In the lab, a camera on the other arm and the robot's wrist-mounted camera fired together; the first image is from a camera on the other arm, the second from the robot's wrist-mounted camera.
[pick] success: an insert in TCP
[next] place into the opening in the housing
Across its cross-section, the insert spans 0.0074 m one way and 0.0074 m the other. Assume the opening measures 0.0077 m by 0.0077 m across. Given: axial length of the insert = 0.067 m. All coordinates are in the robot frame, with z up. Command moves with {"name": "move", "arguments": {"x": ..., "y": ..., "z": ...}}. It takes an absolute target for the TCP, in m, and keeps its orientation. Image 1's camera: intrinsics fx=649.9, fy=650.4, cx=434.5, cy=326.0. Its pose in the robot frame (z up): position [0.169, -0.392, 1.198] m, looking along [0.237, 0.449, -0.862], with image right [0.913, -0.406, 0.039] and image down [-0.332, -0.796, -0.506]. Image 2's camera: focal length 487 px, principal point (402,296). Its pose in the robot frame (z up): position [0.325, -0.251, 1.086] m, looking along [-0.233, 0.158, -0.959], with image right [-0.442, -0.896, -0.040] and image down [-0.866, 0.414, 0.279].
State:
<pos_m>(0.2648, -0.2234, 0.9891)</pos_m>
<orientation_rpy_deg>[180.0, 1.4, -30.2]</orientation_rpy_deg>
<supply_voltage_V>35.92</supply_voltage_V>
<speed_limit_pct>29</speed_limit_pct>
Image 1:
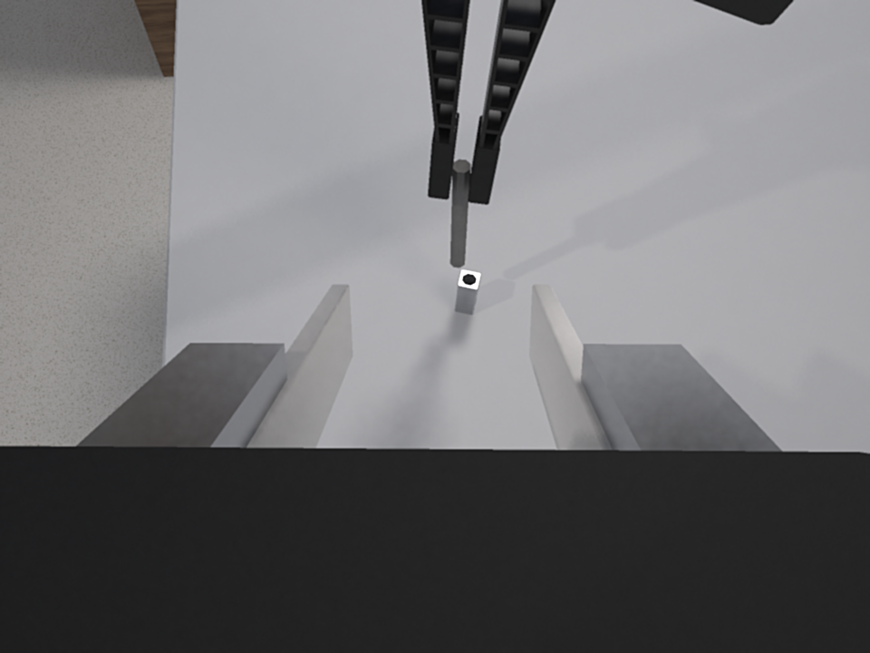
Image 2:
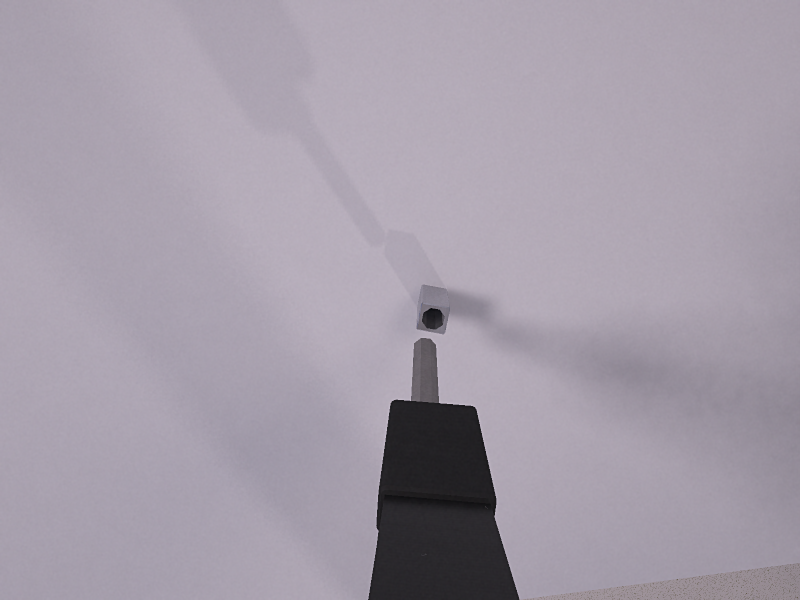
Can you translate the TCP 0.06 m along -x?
{"name": "move", "arguments": {"x": 0.2048, "y": -0.2234, "z": 0.9891}}
